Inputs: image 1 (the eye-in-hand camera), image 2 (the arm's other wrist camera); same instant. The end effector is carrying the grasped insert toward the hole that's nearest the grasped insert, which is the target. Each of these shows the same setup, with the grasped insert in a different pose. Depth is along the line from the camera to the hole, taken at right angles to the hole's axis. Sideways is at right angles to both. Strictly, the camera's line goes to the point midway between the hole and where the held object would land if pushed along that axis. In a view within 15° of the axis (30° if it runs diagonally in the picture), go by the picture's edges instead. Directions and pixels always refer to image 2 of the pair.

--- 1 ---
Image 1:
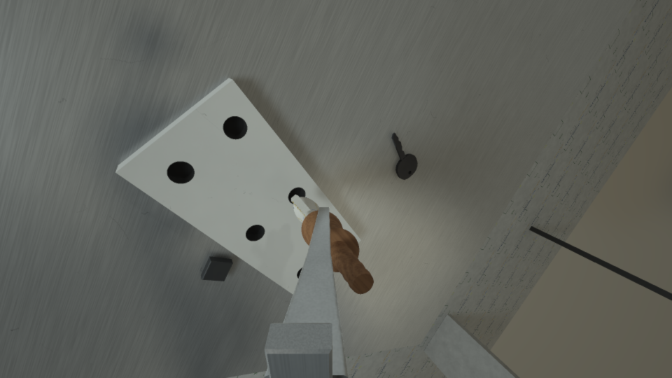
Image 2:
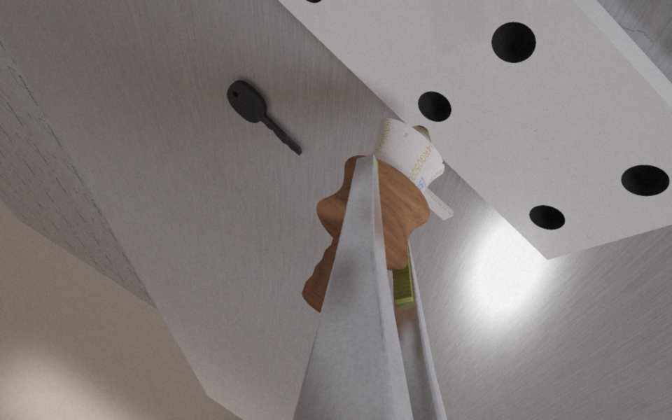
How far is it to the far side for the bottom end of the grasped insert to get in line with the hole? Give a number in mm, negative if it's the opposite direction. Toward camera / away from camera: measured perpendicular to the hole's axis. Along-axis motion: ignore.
1

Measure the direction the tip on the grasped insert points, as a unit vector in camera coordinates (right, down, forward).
[0.44, -0.69, 0.57]

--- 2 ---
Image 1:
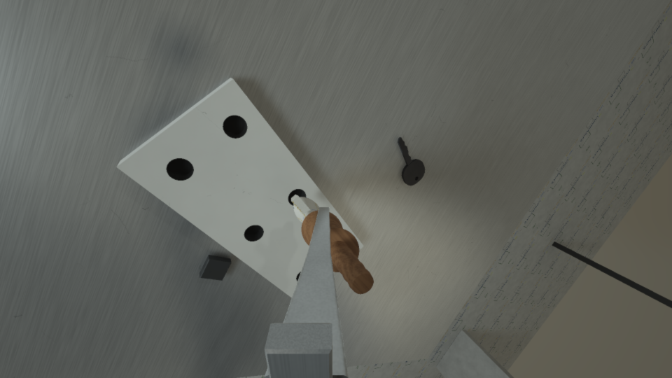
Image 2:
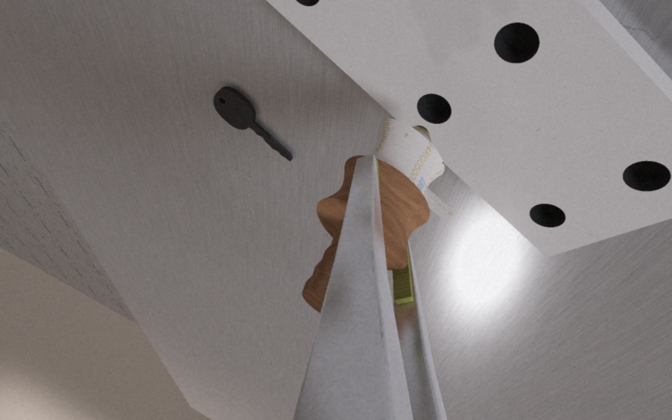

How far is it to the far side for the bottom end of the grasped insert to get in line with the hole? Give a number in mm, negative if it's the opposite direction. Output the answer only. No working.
0

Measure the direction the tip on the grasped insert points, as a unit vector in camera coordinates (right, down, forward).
[0.44, -0.69, 0.57]

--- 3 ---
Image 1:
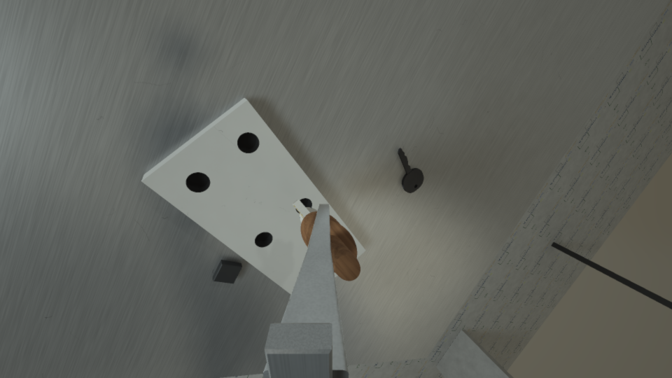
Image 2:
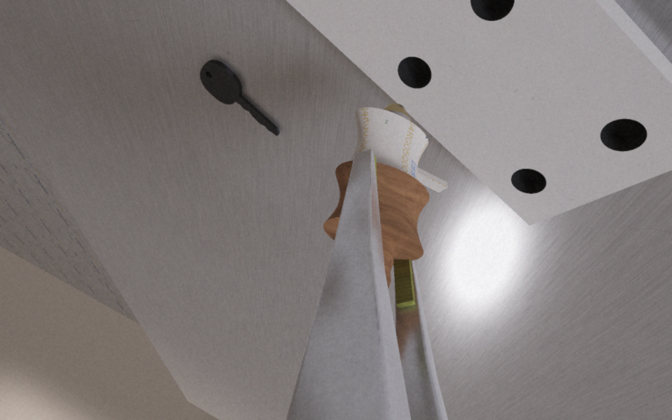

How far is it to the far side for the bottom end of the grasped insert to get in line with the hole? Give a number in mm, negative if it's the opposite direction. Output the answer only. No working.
1

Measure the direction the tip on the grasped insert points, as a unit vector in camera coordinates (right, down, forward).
[0.19, -0.87, 0.47]
